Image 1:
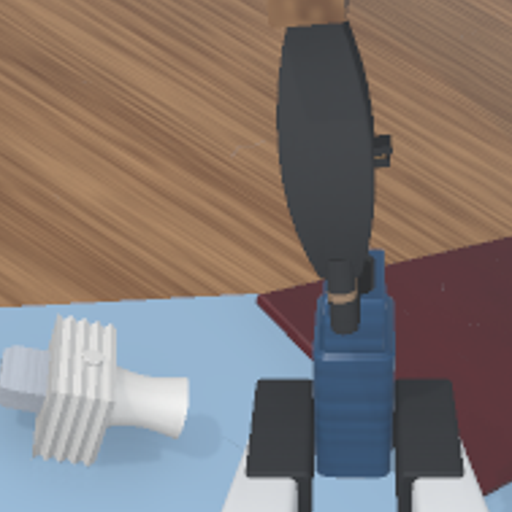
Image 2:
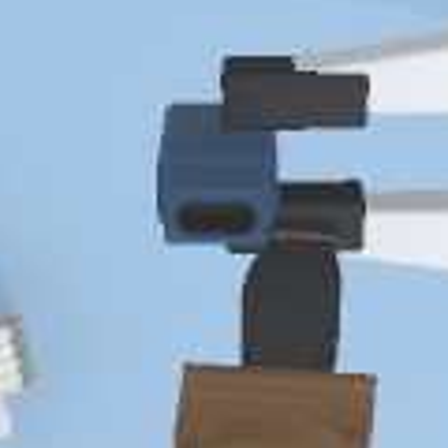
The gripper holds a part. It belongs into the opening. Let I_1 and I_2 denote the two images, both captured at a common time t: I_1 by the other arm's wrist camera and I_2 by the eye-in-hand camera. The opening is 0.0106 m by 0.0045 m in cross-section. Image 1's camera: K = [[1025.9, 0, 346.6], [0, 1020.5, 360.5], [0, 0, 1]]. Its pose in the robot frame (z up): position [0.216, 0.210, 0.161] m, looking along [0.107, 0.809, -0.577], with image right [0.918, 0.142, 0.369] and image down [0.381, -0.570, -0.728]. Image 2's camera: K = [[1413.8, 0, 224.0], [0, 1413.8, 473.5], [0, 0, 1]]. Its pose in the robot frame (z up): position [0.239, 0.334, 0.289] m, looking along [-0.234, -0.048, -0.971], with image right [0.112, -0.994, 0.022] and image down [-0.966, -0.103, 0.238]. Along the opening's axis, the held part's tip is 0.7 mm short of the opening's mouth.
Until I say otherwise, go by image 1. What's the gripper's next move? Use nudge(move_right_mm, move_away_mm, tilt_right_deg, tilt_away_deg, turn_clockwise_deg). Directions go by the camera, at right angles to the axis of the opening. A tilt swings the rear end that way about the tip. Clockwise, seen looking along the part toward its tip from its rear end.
nudge(1.1, 12.4, 5, -6, 0)
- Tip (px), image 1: [346, 317]
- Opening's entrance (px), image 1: [355, 272]
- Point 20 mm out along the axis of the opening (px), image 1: [355, 133]
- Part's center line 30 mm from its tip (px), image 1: [321, 77]
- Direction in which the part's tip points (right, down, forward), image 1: [0.09, 0.87, 0.48]
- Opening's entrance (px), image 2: [215, 219]
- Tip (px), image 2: [305, 227]
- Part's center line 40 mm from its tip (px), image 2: [277, 405]
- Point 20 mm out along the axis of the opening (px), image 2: [211, 287]
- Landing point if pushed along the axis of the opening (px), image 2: [305, 225]
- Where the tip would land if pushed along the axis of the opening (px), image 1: [346, 322]
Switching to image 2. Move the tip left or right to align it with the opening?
Left
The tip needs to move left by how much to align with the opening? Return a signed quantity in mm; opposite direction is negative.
+12
